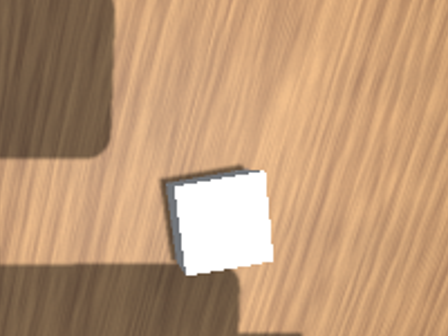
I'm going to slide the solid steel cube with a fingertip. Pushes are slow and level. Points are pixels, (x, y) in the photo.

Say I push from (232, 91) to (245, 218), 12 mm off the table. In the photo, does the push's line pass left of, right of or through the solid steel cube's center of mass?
Right of it

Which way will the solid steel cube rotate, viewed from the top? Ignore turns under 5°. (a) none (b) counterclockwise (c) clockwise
c
